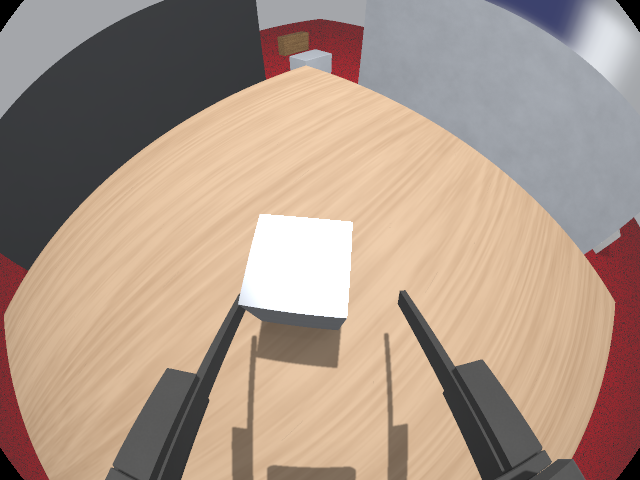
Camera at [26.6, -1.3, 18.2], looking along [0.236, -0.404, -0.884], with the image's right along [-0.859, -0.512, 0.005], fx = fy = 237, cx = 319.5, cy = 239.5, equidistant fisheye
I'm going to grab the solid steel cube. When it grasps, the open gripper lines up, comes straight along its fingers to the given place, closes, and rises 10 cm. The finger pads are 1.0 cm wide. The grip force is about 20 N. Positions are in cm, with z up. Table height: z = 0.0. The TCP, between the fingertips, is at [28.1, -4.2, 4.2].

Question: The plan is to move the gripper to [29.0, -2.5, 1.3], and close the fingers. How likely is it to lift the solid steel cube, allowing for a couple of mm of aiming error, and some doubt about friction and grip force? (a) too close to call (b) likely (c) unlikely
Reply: c

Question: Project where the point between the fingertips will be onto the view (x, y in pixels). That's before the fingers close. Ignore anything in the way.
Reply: [299, 323]

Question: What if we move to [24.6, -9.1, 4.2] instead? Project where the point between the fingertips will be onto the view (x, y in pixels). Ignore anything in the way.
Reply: [405, 262]
